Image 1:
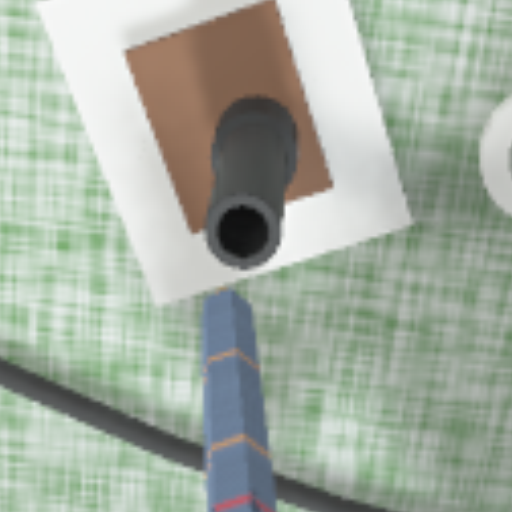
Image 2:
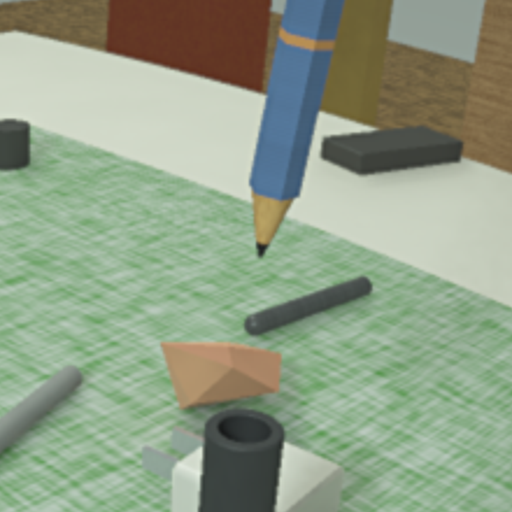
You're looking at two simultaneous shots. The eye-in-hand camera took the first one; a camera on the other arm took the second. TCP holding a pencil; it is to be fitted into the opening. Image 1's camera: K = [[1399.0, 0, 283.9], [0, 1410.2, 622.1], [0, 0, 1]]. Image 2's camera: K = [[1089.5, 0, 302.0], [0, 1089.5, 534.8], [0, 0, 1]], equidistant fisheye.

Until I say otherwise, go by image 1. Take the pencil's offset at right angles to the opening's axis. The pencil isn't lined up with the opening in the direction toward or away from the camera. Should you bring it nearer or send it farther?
Farther

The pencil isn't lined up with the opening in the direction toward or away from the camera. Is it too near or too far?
Too near

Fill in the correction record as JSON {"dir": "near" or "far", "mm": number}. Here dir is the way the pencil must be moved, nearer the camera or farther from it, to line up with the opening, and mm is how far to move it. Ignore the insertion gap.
{"dir": "far", "mm": 1.1}

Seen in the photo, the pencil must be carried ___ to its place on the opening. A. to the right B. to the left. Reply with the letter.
A

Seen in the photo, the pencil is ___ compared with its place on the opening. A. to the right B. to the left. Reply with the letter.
B

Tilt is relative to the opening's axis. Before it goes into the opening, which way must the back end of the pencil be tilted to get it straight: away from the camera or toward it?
The back end must be tilted 2° away from the camera.

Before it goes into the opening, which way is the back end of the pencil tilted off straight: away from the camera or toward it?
The back end is tilted 2° toward the camera.

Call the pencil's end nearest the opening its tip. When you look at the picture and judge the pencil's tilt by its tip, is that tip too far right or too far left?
The tip is too far left.
